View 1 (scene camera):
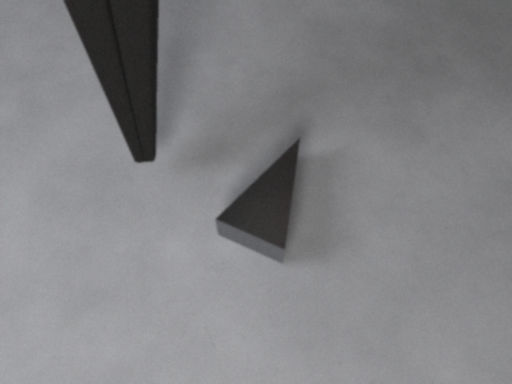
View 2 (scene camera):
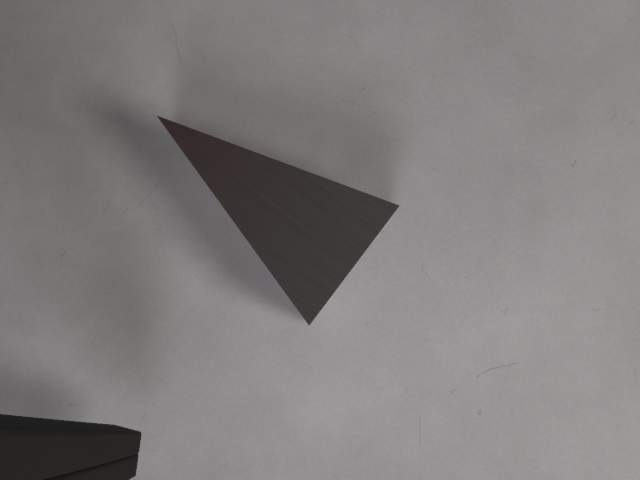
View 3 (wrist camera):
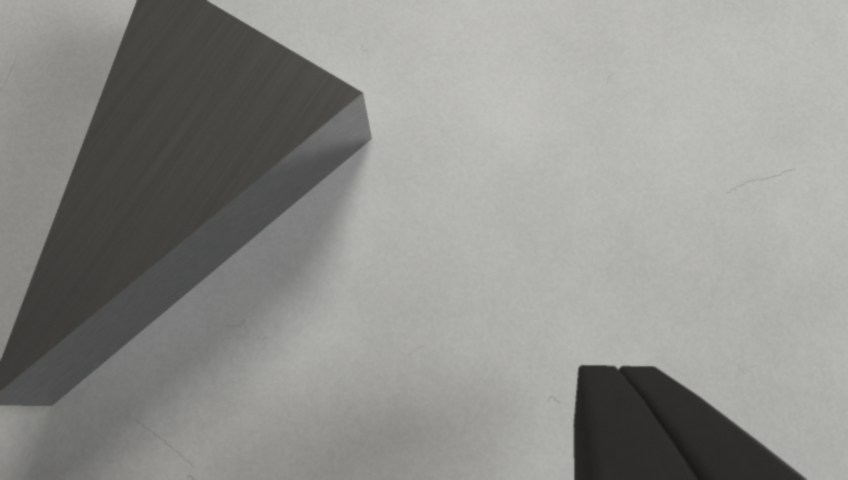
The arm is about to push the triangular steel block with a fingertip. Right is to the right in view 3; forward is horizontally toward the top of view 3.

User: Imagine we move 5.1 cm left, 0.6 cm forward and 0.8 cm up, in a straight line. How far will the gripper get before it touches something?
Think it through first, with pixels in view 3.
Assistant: Path of the gripper's tip: (612, 393) to (270, 349)
Height above the table: 1.6 cm to 2.4 cm
Nothing is in the way.
Answer: All the way
